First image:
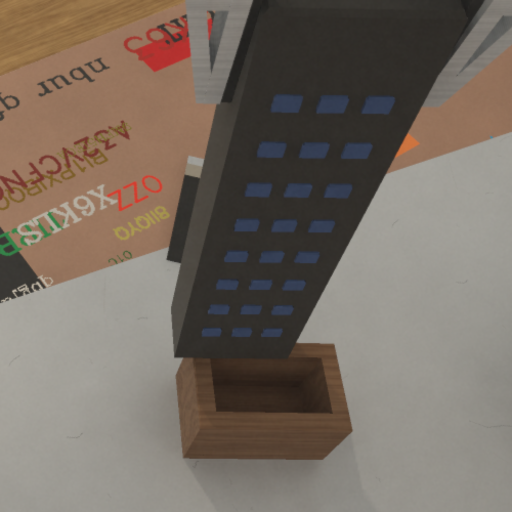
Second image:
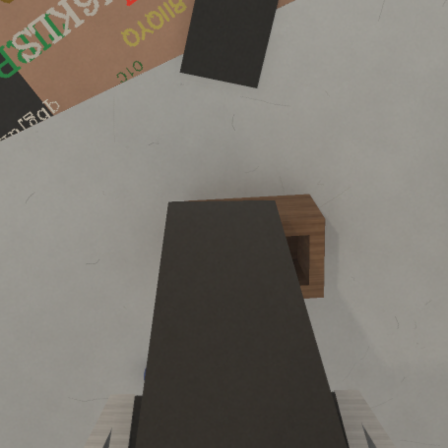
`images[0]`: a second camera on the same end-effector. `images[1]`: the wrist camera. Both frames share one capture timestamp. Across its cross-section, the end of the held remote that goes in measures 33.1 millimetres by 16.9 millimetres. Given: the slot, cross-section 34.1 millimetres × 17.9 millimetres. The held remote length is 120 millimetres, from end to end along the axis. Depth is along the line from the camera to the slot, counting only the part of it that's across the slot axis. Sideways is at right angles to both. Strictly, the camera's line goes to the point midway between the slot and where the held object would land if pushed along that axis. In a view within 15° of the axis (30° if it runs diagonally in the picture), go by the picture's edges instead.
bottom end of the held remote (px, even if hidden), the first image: (227, 334)
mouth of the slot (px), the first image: (270, 383)
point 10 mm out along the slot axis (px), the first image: (280, 368)
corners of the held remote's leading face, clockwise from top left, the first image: (173, 312), (276, 313), (283, 357), (176, 356)
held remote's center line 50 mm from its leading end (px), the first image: (264, 234)
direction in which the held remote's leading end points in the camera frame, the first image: [-0.02, 0.53, 0.85]
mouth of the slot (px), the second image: (257, 263)
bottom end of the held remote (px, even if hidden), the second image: (221, 225)
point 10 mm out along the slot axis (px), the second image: (262, 276)
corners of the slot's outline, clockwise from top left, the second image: (204, 241), (309, 234), (309, 285), (206, 291)
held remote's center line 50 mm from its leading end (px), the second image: (226, 297)
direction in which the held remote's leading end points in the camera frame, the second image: [-0.02, -0.28, 0.96]
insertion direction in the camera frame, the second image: [-0.09, -0.29, 0.95]
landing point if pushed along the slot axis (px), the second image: (221, 222)
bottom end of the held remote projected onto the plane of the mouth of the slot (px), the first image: (225, 337)

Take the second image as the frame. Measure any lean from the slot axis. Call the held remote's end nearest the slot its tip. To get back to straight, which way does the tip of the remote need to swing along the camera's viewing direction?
Toward the camera

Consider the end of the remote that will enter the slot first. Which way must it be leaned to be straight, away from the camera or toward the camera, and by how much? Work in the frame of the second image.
Toward the camera, 2°

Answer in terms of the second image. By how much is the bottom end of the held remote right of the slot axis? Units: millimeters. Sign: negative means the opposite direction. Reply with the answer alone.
-7.6

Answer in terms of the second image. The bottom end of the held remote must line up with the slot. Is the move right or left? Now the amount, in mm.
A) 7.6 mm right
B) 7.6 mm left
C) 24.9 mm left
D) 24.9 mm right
A

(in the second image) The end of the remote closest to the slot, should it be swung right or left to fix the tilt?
It should be swung left.

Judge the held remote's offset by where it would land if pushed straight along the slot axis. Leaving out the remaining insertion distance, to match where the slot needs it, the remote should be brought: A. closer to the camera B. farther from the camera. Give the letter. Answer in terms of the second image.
B

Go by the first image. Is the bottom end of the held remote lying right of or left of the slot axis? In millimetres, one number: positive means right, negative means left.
-17.9
